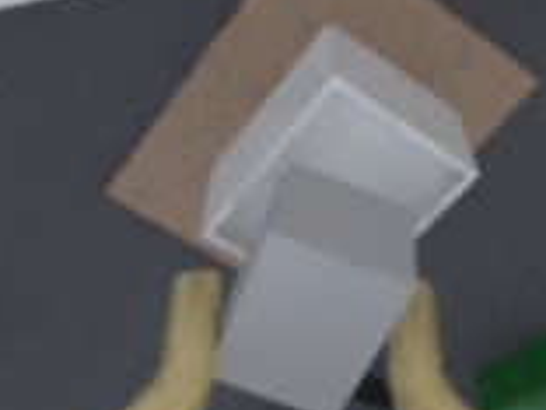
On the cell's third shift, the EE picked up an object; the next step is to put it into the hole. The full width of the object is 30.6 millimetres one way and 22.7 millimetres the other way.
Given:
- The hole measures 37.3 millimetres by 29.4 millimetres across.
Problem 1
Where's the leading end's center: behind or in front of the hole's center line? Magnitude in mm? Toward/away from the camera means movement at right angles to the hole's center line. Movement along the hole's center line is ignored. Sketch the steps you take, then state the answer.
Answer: Leading end at (317, 254), hole at (337, 206)
Gap along the axis ≈ 7.0 mm
Pushed straight in, it lands at (317, 230)
Its miss has a component of 23.1 px away from the viewer
Scale that way ≈ 4.49 px/mm
Offset = 23.1 / 4.49 = 5.1 mm
Answer: Behind, 5.1 mm
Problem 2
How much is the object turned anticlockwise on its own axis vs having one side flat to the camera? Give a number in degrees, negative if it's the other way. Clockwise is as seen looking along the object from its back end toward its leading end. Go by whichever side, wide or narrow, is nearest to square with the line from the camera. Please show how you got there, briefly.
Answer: Across its leading end, its midline runs from (257, 230) to (376, 276)
Square to the camera, that would run from (253, 243) to (381, 264)
So it's rolled about 14° clockwise
Answer: -14
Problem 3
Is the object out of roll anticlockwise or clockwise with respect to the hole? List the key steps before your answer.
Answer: Across its leading end, its midline runs from (257, 230) to (376, 276)
Matched to the hole, that would run from (265, 218) to (368, 288)
So it's rolled about 15° anticlockwise
Answer: Anticlockwise
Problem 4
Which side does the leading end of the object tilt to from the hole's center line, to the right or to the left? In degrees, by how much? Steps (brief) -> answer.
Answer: Leading end at (317, 254)
20 mm back along its center line: (305, 326)
If it were straight, that would be at (319, 334)
The difference has a component of 13.1 px to the left
At about 6.46 px/mm, that's 13.1 / 6.46 = 2.0 mm
Its back end leans asin(2.0 / 20) = 6° that way, so its leading end points to the right
Answer: Right, 6 degrees
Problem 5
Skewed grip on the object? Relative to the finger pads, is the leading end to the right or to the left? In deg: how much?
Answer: Right, 6 degrees
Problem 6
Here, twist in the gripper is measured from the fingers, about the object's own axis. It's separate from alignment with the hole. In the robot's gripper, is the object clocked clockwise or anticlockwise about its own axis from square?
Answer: Clockwise
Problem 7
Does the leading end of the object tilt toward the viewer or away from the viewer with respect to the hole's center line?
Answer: Away
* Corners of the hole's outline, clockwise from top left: (335, 86), (467, 176), (338, 304), (211, 234)
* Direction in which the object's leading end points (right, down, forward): [0.11, -0.46, 0.88]
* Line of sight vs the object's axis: 34 degrees
